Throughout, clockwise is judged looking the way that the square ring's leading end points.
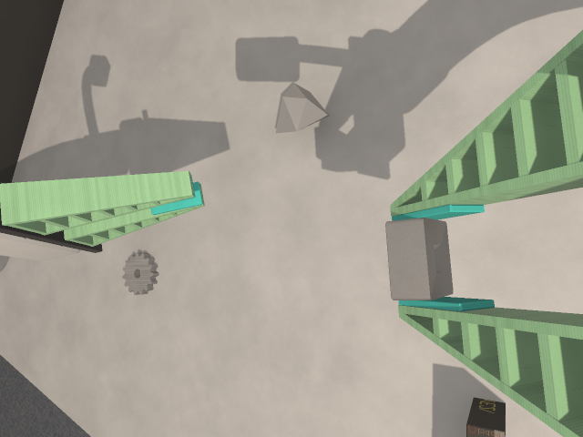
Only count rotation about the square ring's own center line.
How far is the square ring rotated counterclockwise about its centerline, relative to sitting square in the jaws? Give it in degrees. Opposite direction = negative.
0
